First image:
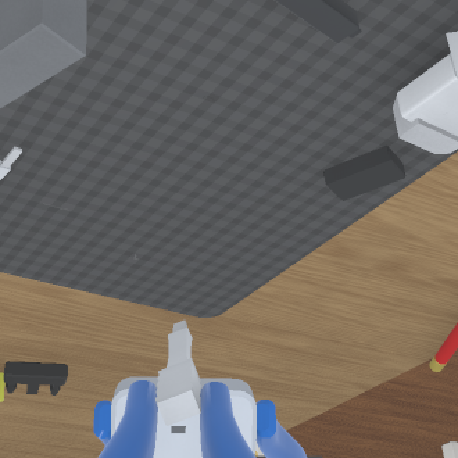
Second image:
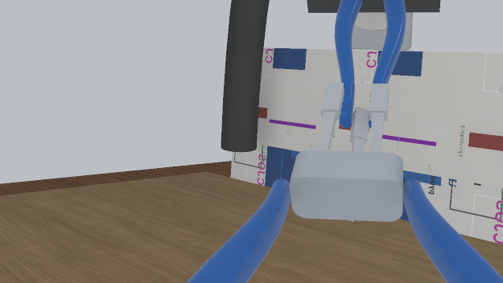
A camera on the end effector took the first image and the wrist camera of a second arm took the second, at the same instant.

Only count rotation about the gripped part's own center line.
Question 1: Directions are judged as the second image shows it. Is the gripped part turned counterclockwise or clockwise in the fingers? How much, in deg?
Clockwise, 23.1°

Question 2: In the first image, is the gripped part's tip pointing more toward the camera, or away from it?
Away

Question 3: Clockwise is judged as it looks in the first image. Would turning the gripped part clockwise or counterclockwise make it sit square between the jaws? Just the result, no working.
Clockwise
